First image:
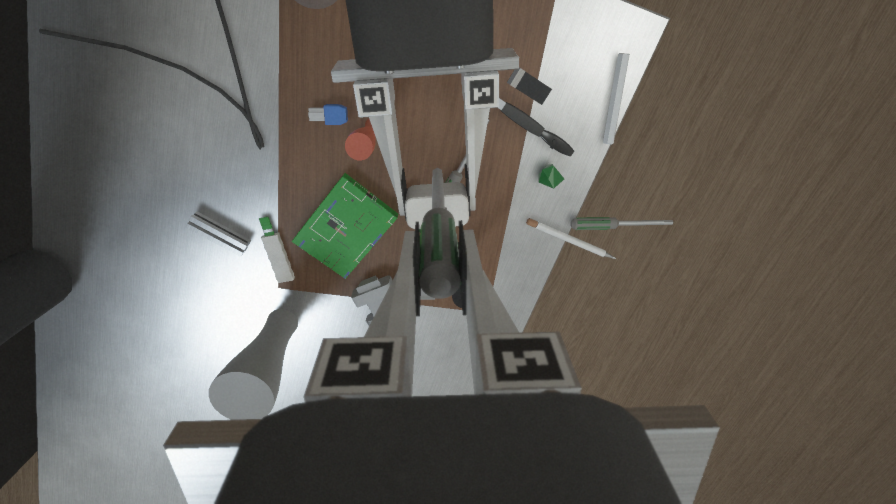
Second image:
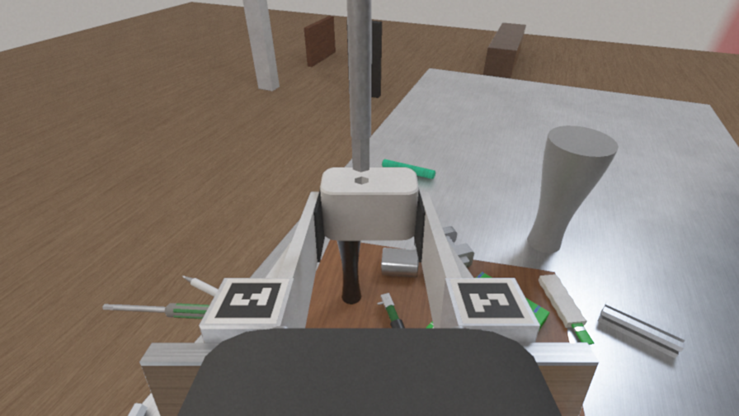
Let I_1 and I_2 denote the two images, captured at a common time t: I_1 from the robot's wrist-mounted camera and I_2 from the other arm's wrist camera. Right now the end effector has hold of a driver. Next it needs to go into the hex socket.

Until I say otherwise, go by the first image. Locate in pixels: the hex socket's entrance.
[442, 210]
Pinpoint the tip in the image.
[437, 172]
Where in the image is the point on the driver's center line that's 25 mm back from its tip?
[437, 189]
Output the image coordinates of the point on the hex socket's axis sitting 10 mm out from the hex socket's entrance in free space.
[442, 217]
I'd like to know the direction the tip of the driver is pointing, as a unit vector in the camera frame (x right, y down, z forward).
[-0.03, -0.46, 0.89]
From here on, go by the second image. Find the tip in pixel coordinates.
[361, 168]
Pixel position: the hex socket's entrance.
[361, 180]
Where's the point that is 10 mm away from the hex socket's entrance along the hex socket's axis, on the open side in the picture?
[361, 156]
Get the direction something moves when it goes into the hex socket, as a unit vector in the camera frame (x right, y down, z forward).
[0.00, 0.82, 0.57]
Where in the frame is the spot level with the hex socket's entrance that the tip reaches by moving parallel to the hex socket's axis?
[362, 229]
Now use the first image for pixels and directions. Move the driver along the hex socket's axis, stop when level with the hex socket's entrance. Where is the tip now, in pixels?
[437, 160]
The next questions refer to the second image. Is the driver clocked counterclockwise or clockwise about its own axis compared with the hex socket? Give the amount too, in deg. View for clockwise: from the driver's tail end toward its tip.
3° clockwise
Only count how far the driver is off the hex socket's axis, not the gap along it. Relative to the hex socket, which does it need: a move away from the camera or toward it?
away
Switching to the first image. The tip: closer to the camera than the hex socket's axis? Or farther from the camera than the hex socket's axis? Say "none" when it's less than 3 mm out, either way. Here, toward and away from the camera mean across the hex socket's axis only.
Closer
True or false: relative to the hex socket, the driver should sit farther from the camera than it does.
True
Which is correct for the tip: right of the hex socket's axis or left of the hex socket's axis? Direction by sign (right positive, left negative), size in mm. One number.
-1.9
